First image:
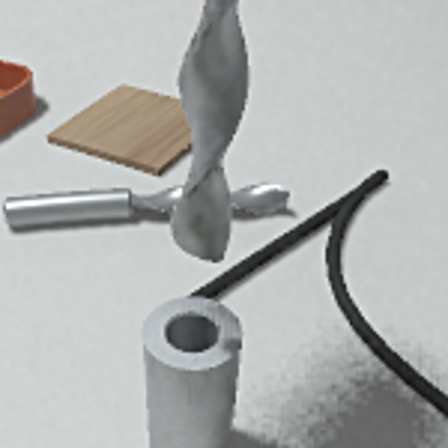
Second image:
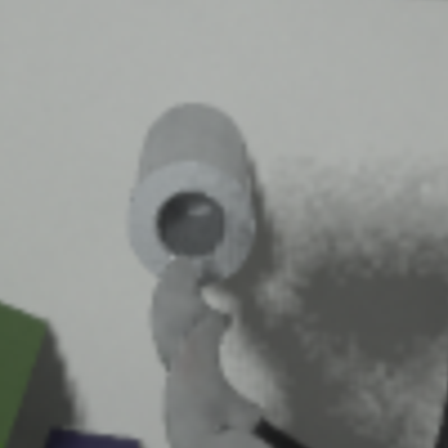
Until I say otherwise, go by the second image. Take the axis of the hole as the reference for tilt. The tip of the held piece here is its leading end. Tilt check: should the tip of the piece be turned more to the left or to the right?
right
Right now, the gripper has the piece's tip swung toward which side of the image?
Left
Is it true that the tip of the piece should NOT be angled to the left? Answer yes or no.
yes
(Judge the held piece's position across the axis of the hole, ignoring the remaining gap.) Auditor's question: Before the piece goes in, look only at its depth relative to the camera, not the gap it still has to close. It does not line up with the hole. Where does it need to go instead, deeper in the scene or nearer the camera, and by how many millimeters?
Nearer the camera, 1.8 mm
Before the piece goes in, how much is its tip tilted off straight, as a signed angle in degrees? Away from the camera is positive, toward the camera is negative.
+2°
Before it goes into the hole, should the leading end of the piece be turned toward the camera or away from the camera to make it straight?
toward
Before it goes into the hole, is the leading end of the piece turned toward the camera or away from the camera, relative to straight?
away
